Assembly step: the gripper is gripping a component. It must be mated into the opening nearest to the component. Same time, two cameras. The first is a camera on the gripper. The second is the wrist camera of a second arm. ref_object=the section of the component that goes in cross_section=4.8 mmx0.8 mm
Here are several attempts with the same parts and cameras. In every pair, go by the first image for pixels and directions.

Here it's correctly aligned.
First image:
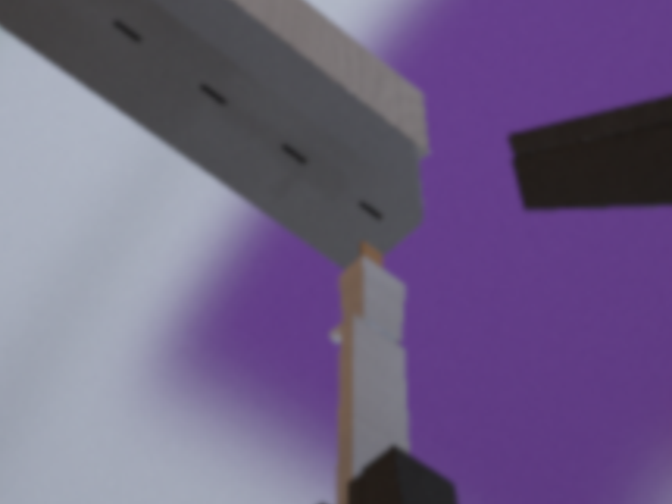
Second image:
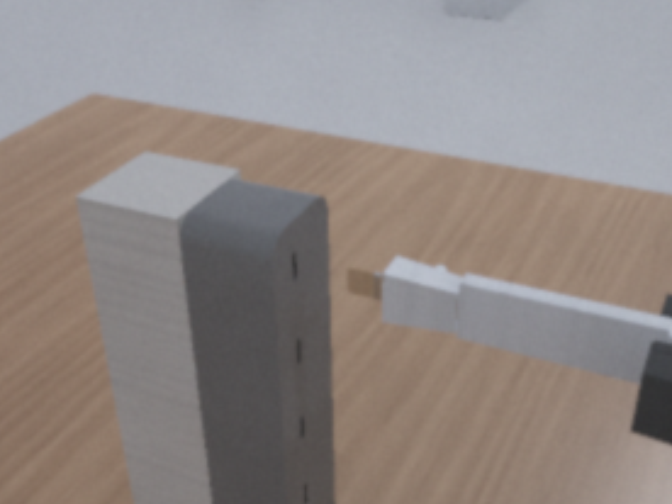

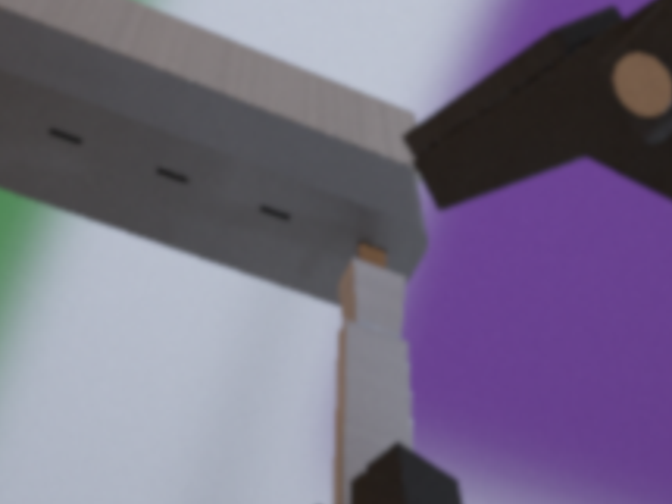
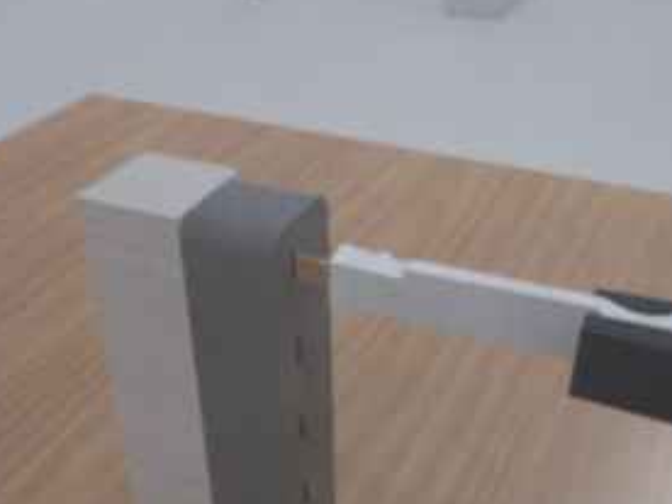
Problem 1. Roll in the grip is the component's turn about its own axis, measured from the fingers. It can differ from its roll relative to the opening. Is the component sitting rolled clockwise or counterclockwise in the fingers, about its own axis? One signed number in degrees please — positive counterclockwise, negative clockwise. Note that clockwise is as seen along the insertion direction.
17
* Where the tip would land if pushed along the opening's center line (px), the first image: (371, 248)
